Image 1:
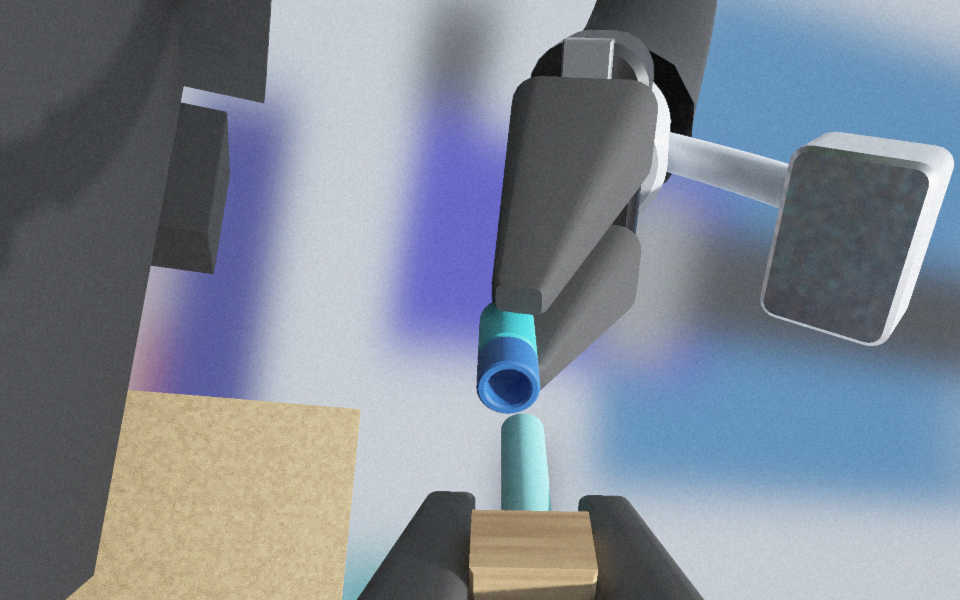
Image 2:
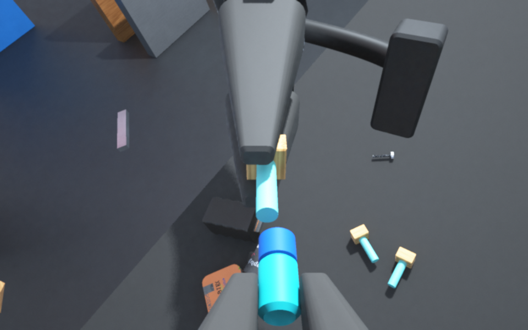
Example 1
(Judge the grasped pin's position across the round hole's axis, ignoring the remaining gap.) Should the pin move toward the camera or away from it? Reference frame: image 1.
toward
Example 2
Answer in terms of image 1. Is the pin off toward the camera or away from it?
away
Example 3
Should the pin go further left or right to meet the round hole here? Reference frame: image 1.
left
